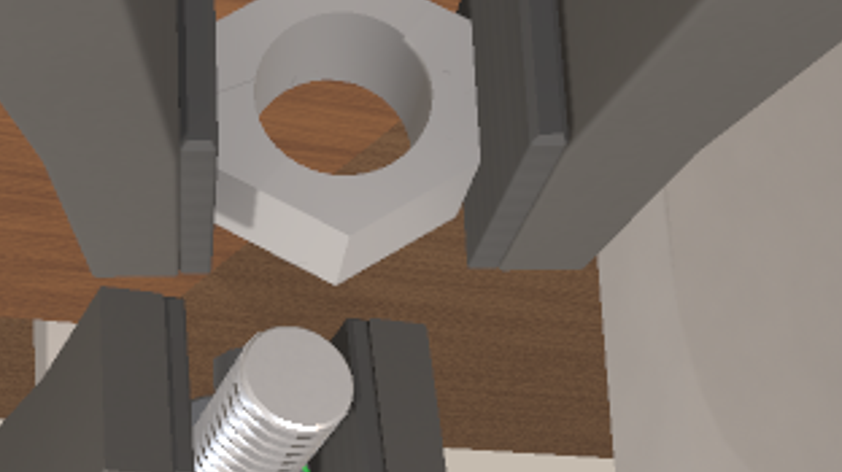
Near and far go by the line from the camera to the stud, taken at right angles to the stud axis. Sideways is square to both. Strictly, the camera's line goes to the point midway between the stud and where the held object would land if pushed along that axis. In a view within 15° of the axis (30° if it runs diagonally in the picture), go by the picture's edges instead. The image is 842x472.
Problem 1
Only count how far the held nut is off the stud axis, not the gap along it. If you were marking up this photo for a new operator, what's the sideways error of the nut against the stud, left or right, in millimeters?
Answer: Left, 8 mm
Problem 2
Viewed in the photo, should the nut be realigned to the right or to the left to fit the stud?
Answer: Right
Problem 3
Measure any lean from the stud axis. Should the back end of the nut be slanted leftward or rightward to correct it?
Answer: It should be slanted rightward.
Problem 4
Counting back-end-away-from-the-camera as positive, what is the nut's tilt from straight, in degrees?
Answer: -20 degrees
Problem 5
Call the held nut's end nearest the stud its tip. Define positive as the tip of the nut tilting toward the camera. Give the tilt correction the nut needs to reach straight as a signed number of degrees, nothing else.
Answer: 20
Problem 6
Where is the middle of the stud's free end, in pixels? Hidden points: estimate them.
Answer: (299, 375)
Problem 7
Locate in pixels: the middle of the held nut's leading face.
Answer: (329, 154)
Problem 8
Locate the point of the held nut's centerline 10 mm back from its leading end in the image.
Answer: (342, 94)
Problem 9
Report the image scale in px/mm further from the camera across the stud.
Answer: 8.4
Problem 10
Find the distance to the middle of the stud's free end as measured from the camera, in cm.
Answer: 14.5 cm
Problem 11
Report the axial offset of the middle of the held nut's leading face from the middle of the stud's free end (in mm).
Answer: 29 mm
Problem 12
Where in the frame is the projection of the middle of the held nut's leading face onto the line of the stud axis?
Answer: (427, 199)
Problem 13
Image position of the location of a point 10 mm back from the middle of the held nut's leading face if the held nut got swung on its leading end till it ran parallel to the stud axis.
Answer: (379, 71)
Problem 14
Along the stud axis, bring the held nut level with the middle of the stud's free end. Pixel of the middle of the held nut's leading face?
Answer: (217, 340)
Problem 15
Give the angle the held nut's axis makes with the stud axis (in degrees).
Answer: 21 degrees
